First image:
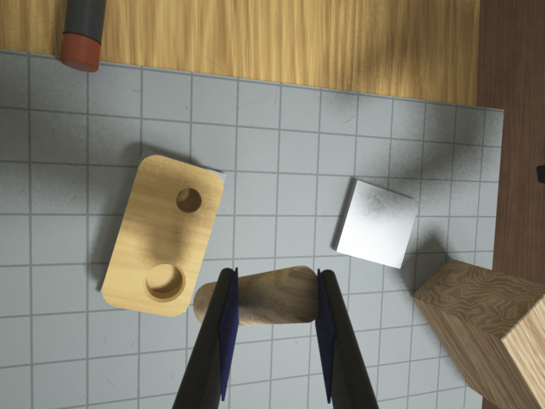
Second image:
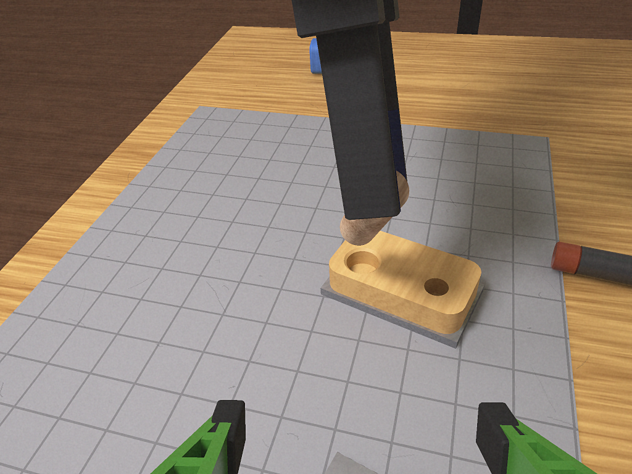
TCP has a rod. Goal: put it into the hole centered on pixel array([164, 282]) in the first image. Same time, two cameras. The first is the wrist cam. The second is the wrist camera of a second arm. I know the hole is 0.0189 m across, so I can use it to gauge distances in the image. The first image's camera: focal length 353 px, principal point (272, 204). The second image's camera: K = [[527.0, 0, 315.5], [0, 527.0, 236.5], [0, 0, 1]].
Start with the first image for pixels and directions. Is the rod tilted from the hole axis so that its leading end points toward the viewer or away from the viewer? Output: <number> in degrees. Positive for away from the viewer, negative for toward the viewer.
16
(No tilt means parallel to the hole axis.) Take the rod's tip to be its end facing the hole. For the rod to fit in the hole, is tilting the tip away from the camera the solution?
No
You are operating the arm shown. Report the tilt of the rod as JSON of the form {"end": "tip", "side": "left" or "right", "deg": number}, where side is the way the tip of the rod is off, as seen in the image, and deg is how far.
{"end": "tip", "side": "left", "deg": 31}
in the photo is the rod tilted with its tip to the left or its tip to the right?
left
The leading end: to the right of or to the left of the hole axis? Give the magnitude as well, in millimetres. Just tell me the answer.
right, 19.5 mm
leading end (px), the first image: (211, 304)
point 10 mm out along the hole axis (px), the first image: (164, 288)
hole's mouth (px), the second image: (362, 260)
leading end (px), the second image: (357, 228)
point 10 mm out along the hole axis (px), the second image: (362, 247)
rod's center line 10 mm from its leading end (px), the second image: (362, 221)
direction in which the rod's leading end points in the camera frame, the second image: [-0.15, 0.28, 0.95]
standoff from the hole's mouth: 41.2 mm
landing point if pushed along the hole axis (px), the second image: (357, 284)
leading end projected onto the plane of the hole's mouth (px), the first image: (202, 278)
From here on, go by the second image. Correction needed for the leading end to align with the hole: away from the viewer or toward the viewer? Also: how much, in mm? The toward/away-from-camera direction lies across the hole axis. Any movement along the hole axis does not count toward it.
away, 19.4 mm
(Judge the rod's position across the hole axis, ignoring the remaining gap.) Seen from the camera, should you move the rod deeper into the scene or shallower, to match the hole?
Deeper
